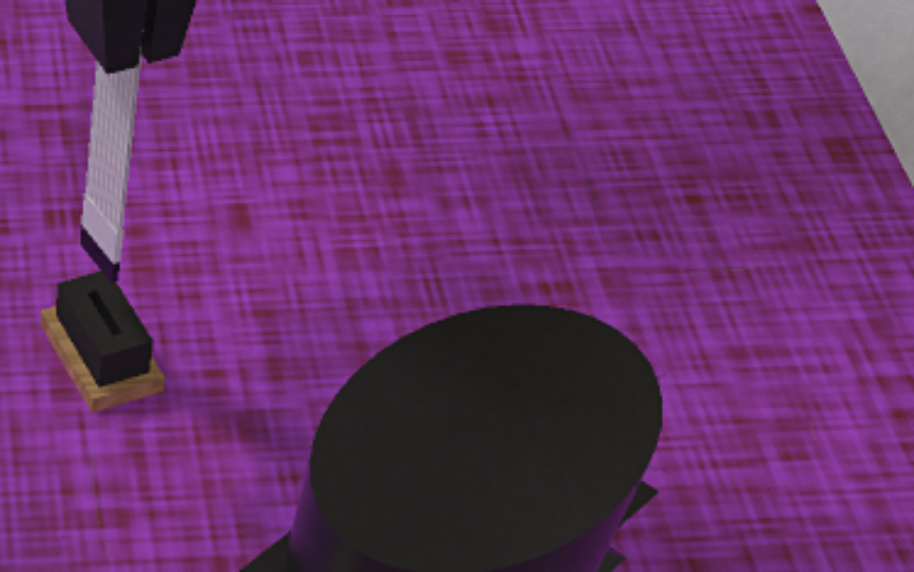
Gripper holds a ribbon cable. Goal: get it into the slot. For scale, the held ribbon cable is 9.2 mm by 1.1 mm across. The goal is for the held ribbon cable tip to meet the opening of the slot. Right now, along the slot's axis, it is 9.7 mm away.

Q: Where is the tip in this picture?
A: [98, 262]
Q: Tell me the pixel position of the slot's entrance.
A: [104, 311]
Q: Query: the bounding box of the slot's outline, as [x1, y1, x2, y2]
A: [87, 289, 122, 334]
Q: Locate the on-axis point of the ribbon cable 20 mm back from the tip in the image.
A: [108, 157]
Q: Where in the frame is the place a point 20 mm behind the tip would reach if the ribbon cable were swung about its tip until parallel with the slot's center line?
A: [108, 156]
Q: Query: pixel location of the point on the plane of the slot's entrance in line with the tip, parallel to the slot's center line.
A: [94, 309]
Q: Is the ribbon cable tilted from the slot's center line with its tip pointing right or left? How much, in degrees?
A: 0°
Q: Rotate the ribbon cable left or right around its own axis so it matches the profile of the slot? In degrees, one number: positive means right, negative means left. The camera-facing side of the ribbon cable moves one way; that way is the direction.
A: -7
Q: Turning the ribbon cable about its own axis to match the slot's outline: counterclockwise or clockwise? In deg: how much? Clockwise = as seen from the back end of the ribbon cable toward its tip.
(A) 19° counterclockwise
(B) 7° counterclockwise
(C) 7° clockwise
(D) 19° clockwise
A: C
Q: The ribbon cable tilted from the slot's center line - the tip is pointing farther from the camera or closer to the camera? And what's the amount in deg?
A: 1° farther
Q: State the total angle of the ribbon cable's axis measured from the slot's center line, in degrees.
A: 1
